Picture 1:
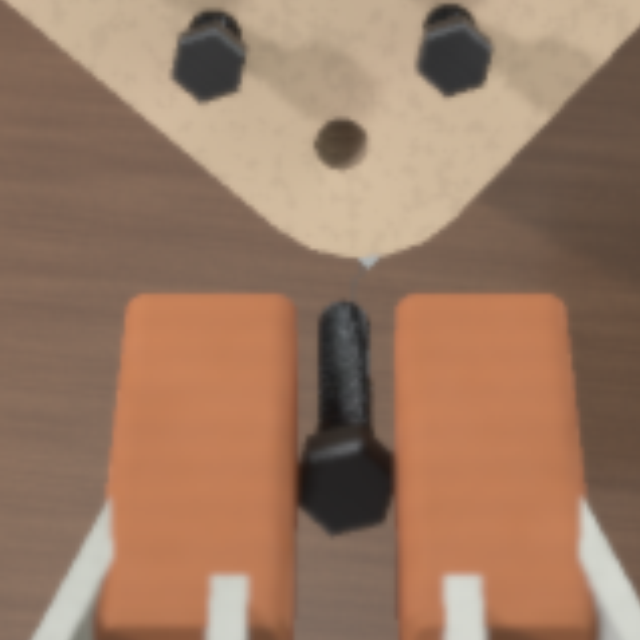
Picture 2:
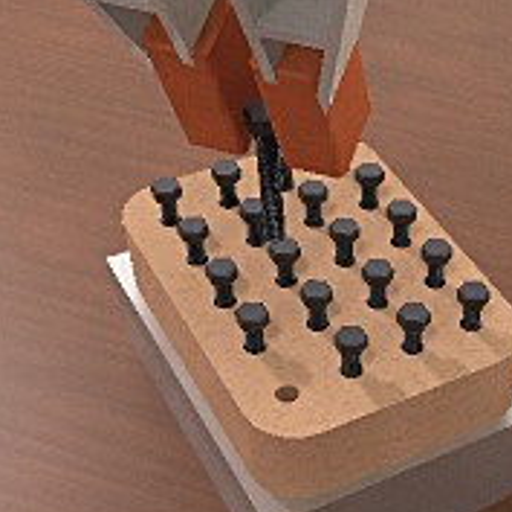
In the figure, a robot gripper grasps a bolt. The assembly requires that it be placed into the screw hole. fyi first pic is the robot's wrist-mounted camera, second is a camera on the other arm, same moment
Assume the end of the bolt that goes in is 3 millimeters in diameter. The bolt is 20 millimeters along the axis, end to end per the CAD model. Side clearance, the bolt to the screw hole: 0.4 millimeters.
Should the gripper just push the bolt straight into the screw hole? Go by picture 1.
Yes. It's lined up and straight, so push it straight in.

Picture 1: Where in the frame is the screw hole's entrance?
(341, 144)

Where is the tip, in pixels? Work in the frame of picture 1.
(343, 323)

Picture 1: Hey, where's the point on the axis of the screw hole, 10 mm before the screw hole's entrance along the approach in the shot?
(342, 192)

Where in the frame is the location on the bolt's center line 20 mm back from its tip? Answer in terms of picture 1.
(345, 490)

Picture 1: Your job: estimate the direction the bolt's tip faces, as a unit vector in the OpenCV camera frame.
[-0.01, -0.26, 0.97]

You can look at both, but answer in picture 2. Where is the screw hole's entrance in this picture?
(287, 393)

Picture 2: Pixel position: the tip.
(274, 236)

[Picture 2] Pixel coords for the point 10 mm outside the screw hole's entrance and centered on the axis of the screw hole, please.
(284, 348)

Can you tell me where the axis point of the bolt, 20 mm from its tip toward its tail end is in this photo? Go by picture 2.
(264, 109)

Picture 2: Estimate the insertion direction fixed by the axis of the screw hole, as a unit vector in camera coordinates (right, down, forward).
[-0.06, 0.66, 0.75]

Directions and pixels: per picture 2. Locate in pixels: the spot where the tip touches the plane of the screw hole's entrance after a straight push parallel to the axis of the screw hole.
(287, 394)

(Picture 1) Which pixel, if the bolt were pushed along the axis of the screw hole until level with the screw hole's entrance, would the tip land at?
(341, 147)

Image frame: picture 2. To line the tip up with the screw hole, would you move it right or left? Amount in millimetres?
right, 0.1 mm
